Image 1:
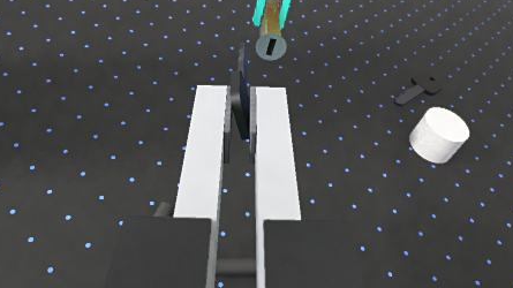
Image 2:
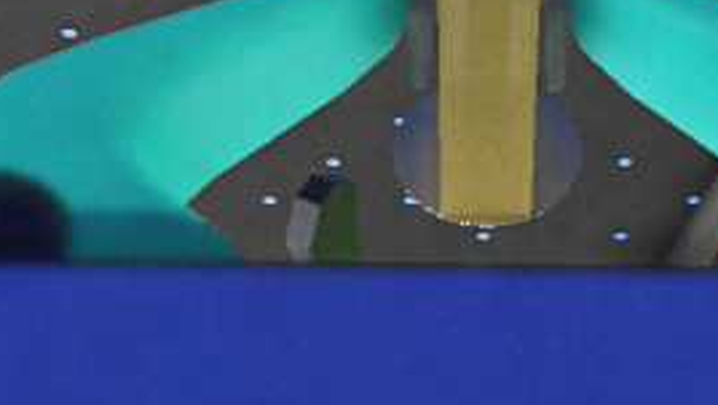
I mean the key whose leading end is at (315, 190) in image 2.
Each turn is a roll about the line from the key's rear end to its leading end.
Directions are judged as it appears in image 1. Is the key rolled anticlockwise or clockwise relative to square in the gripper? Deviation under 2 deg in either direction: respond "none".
anticlockwise
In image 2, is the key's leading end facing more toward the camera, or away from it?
toward
